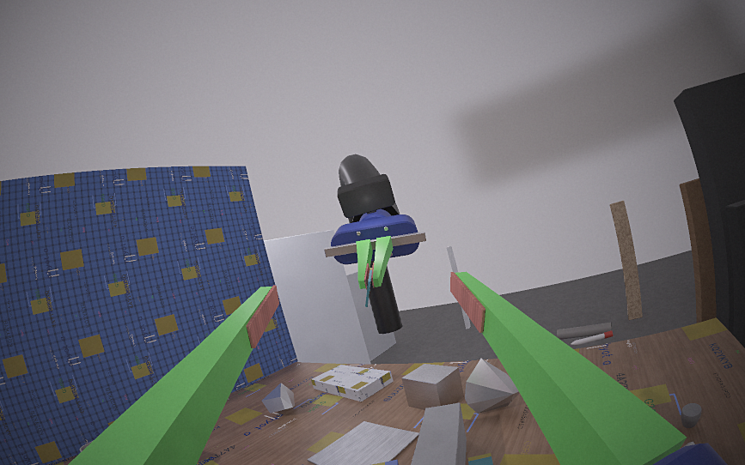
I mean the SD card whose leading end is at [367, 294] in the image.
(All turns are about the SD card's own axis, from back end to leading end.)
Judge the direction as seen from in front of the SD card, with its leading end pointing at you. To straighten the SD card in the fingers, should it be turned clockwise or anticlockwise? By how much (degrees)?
16 degrees anticlockwise
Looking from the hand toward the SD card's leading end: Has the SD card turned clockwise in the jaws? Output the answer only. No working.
no
